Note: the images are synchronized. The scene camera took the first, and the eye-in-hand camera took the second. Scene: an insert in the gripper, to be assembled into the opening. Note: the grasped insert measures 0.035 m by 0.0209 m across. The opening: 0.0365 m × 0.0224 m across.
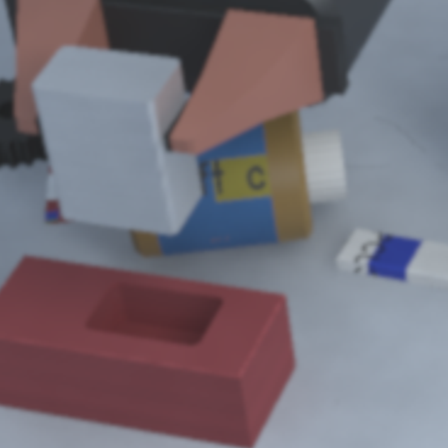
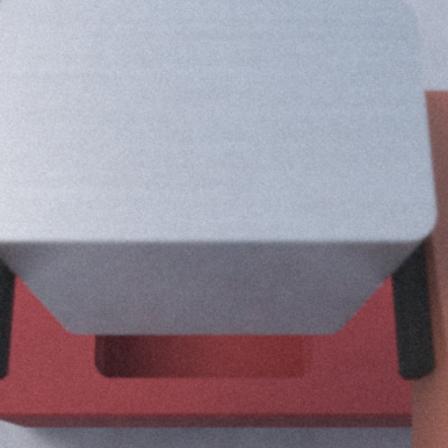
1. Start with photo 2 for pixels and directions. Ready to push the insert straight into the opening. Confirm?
Yes. It's lined up and straight, so guide it straight in.

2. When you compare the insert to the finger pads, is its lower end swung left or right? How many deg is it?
0 degrees
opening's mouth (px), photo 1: (154, 313)
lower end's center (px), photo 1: (132, 204)
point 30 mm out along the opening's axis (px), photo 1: (137, 231)
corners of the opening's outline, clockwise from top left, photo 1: (112, 280), (226, 298), (197, 347), (81, 328)
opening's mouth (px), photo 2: (204, 310)
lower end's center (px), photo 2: (203, 250)
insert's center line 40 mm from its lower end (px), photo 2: (203, 126)
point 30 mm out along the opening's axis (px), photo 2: (204, 268)
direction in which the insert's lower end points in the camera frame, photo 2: [0.00, 0.35, 0.94]
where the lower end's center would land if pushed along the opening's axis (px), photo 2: (203, 310)
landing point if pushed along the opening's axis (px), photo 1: (154, 313)
